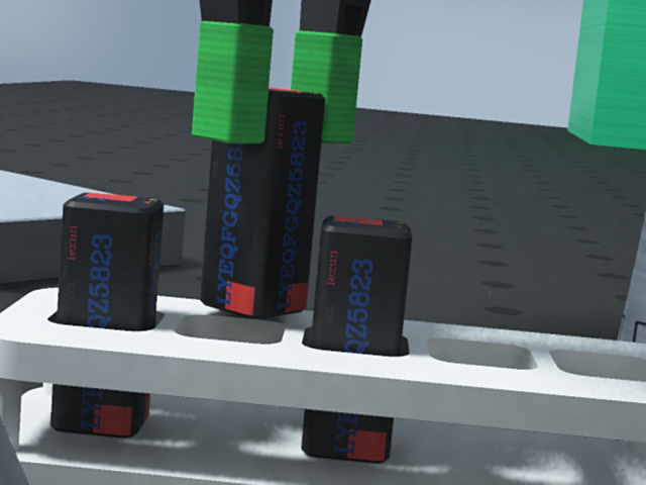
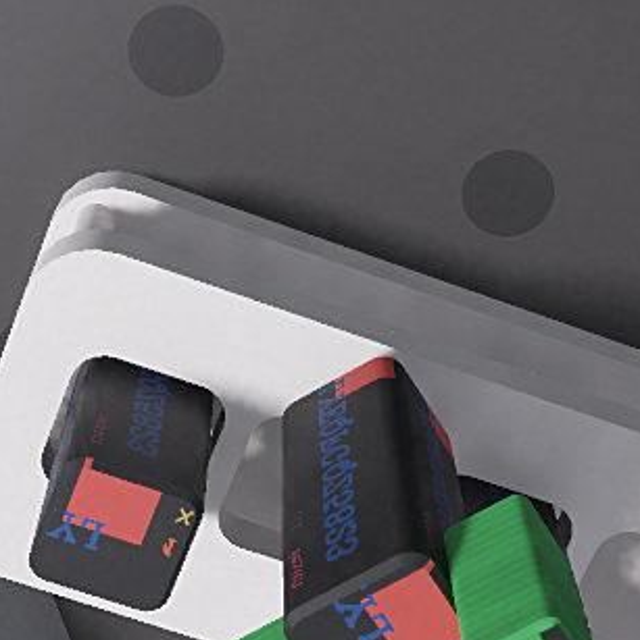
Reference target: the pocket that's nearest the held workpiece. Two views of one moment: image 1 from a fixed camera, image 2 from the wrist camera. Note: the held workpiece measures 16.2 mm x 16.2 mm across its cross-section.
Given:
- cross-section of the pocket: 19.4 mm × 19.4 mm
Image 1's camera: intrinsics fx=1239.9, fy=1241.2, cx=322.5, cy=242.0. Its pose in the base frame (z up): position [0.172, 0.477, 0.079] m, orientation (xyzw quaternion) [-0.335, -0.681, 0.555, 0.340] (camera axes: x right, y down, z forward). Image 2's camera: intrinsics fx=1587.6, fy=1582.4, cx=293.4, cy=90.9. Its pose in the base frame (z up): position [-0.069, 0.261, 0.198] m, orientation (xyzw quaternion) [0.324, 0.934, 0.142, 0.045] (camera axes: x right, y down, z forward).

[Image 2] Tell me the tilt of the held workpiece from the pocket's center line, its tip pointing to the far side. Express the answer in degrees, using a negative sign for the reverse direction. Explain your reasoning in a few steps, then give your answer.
Tip at [366, 429]
30 mm back along its center line: [382, 575]
If it were straight, that would be at [382, 575]
The difference has a component of 0.0 px to the far side
At about 8.48 px/mm, that's 0.0 / 8.48 = 0.0 mm
Its tail end leans asin(0.0 / 30) = 0° that way
=> 0
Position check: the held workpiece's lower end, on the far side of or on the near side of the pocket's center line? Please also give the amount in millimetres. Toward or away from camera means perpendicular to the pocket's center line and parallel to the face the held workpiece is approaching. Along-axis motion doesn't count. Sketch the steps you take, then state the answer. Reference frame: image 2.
Image 2: tip at [366, 429], pocket at [309, 497]
Image 1: tip at [252, 308], pocket at [231, 328]
Let g be the gap along the axis, d the offset away from image 2's camera, and s the offset to the right in image 2
s ≈ 7.5 mm
In image 2 it looks -7.7 mm out along the axis: 0.52 g + 0.85 d - 0.03 s = -7.7
In image 1 it looks 4.3 mm out along the axis: 0.97 g - 0.21 d + 0.08 s = 4.3
Solving: g = 1.7 mm, d = -9.8 mm
=> Near side, 9.8 mm
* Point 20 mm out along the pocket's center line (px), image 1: [240, 220]
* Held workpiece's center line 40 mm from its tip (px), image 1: [270, 99]
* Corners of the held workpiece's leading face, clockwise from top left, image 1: [199, 304], [251, 297], [305, 311], [254, 319]
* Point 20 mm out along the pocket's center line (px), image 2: [312, 594]
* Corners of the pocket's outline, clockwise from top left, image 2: [262, 406], [412, 456], [353, 584], [208, 537]
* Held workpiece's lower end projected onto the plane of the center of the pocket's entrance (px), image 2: [365, 422]
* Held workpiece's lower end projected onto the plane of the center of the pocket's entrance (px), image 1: [252, 316]
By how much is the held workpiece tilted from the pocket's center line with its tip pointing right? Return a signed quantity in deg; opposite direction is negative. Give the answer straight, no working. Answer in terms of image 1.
0
